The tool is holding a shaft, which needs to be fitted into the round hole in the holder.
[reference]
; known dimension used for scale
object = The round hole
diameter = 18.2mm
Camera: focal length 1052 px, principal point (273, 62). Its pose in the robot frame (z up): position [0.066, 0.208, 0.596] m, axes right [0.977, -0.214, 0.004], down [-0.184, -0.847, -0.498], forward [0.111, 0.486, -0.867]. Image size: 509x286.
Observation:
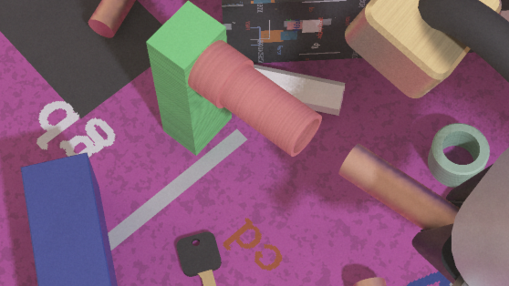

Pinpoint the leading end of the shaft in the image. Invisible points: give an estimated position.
(349, 158)
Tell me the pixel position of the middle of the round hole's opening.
(306, 135)
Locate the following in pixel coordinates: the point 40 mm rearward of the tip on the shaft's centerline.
(430, 211)
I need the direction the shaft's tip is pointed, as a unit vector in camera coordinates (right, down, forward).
[-0.81, -0.52, 0.28]
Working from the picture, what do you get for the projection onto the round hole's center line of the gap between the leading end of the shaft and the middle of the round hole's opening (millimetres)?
22.7 mm
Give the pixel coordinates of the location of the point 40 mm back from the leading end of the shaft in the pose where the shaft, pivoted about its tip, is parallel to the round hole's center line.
(427, 215)
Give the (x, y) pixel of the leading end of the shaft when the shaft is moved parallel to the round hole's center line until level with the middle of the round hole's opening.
(306, 128)
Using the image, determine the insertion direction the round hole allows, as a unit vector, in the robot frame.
[-0.62, 0.78, 0.00]
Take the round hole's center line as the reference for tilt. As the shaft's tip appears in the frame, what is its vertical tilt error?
Tip tilted down
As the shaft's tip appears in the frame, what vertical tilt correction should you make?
Tip tilted up
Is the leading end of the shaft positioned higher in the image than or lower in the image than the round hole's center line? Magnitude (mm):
Higher, 2.7 mm
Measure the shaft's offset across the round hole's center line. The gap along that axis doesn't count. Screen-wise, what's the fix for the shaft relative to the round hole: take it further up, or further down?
Take it further down on the screen.
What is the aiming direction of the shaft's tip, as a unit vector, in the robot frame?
[-0.67, 0.74, 0.01]
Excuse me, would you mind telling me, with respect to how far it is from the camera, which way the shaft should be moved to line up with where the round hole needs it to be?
Farther from the camera
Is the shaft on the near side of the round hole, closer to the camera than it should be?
Yes
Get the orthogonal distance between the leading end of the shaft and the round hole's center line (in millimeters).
7.5 mm
